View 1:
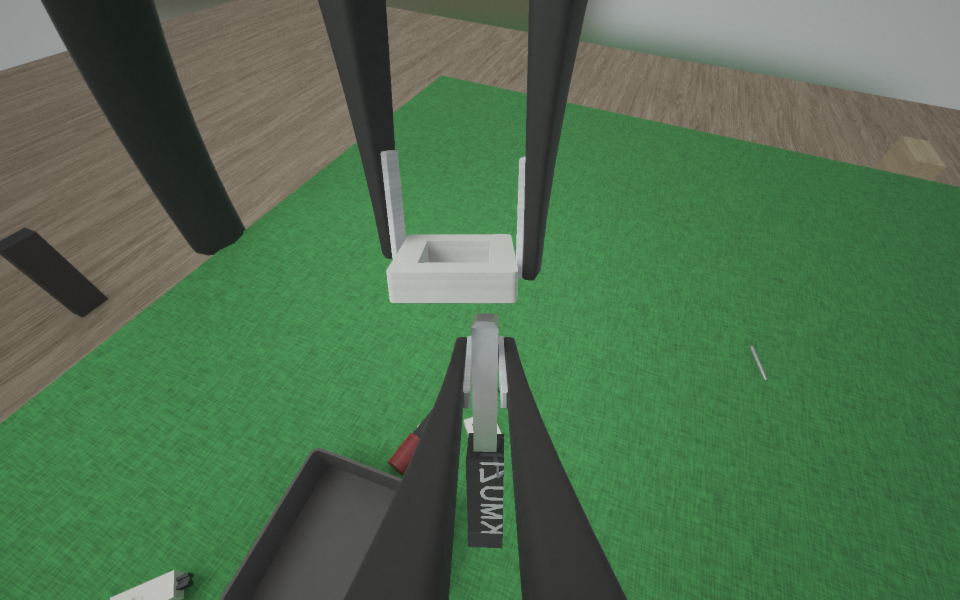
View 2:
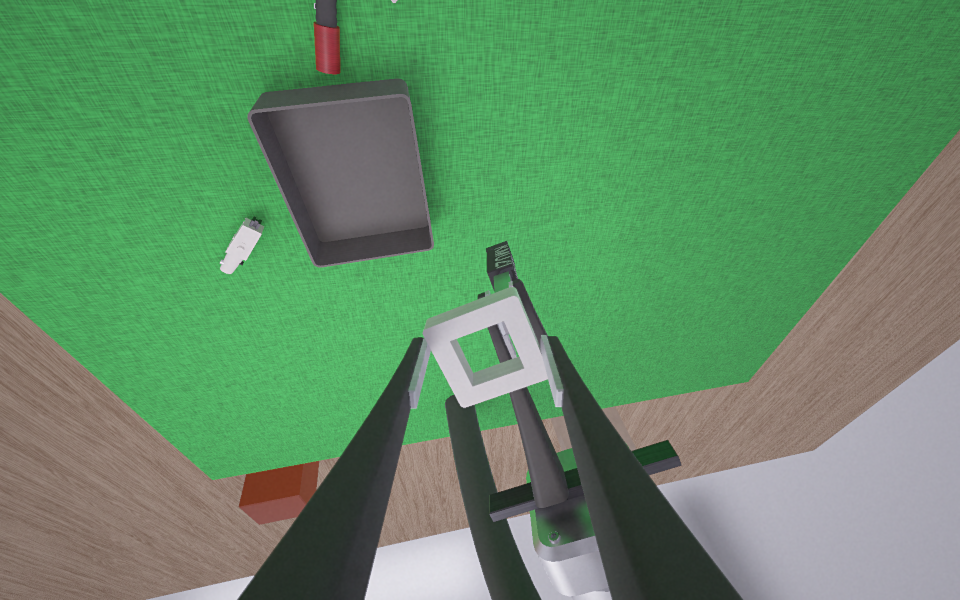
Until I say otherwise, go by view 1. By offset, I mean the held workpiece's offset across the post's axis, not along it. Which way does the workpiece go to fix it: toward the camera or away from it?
Toward the camera, 2.7 mm.
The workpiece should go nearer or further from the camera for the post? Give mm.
Nearer, 2.7 mm.
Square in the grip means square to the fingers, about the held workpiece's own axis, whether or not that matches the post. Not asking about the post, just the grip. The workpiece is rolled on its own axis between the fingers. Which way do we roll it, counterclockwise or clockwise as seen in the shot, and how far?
Clockwise, 22°
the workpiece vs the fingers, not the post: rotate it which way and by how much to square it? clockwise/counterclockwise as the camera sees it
clockwise, 22°
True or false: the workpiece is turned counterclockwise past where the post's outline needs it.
True
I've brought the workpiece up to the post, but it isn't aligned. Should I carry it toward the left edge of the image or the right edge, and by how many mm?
The right edge, 7.8 mm
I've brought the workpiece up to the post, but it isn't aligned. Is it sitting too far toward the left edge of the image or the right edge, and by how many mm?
The left edge, 7.8 mm
